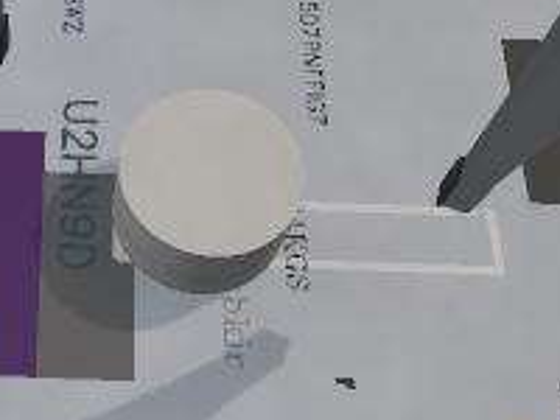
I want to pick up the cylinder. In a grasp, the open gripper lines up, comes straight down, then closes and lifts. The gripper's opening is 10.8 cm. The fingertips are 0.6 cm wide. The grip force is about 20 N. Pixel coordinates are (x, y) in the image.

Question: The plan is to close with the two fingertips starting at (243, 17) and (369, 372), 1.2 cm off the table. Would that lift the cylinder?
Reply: No
